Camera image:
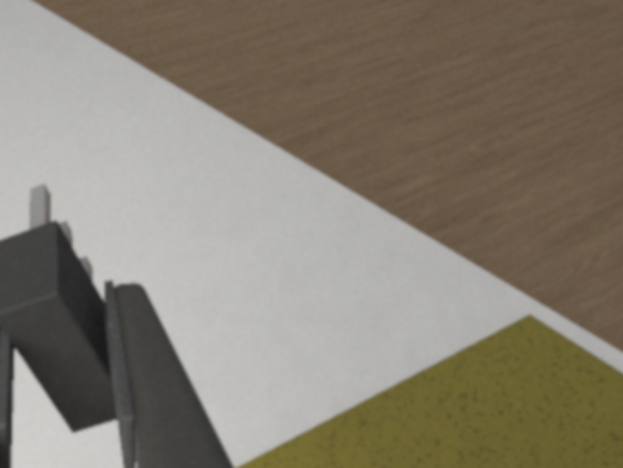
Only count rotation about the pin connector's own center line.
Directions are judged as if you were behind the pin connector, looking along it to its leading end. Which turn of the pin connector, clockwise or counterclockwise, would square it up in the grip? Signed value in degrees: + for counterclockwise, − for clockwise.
-22
